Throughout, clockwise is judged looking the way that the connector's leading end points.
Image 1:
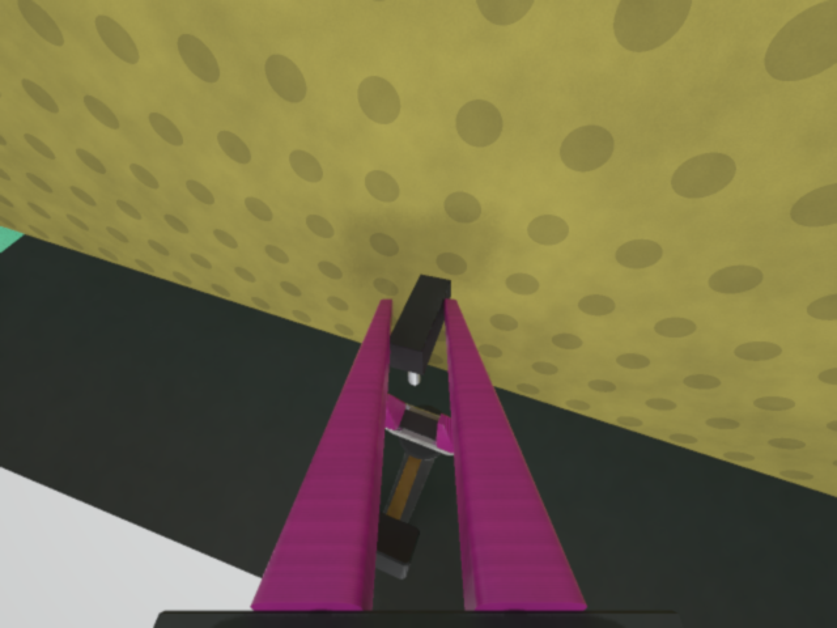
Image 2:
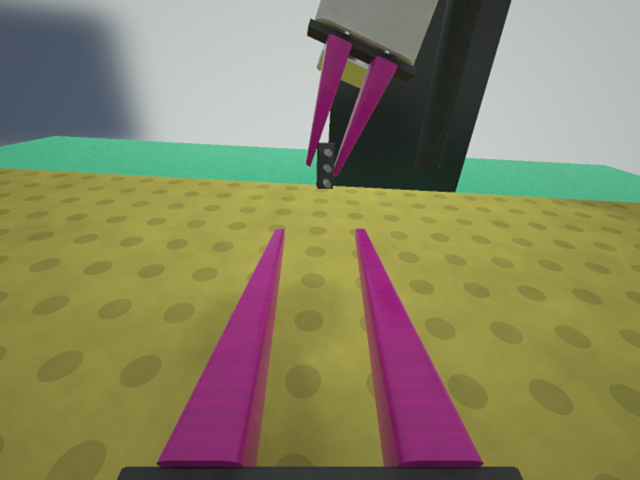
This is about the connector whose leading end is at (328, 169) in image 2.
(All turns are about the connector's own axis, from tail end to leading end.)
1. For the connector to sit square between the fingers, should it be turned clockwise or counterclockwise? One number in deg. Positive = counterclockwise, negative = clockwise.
19
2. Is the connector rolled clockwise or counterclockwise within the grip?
Clockwise
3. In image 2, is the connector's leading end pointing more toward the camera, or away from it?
Toward
